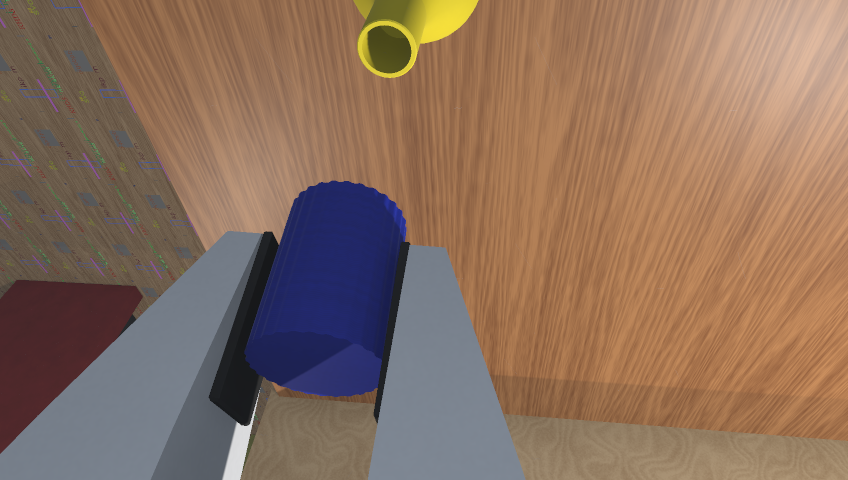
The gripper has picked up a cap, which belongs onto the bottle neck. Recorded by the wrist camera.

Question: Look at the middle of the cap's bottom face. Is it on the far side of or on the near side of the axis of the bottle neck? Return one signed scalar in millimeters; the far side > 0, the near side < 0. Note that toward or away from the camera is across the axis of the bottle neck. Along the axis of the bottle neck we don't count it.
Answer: 11.9
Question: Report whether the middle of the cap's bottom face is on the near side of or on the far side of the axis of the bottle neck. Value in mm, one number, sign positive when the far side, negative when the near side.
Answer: 11.9
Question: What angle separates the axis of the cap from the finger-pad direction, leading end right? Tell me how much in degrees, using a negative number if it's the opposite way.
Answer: -2
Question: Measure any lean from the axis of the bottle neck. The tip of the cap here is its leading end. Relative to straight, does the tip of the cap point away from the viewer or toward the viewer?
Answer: toward
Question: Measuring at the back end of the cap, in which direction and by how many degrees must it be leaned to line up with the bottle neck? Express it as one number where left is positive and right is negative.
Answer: +4°
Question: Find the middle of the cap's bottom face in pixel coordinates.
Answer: [349, 222]
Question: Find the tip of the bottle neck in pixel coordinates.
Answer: [386, 50]
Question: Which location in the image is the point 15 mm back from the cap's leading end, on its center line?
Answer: [333, 291]
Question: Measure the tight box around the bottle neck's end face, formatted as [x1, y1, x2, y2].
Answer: [356, 19, 416, 78]
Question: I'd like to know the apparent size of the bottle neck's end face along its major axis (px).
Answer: 62
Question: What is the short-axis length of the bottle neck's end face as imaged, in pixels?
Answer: 56
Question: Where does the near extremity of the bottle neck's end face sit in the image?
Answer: [395, 22]
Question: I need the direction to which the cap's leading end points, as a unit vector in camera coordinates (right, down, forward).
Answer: [0.07, -0.77, 0.64]
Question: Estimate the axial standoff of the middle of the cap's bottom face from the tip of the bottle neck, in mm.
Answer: 43.0
